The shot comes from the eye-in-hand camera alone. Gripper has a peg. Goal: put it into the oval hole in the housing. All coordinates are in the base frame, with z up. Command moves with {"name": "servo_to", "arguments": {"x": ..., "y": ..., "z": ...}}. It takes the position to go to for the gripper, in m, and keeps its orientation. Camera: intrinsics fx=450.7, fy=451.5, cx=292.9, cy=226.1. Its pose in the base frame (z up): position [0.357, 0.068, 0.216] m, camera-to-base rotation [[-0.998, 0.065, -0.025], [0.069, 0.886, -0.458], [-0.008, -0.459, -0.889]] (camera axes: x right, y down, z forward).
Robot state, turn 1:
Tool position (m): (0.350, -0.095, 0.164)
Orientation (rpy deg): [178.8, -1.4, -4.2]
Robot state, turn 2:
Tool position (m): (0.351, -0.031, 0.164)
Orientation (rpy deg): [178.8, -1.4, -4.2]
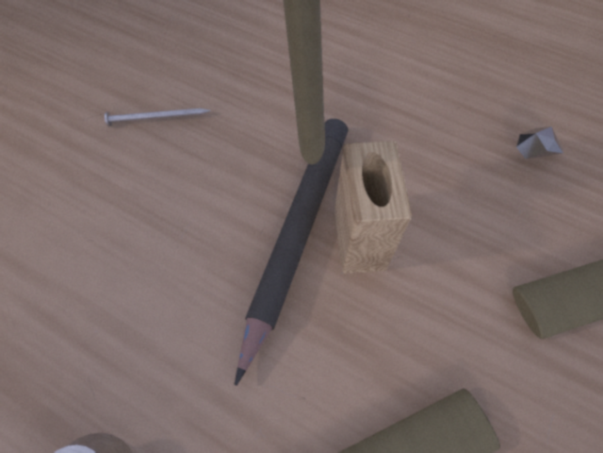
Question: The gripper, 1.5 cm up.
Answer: {"name": "servo_to", "arguments": {"x": 0.351, "y": -0.031, "z": 0.179}}
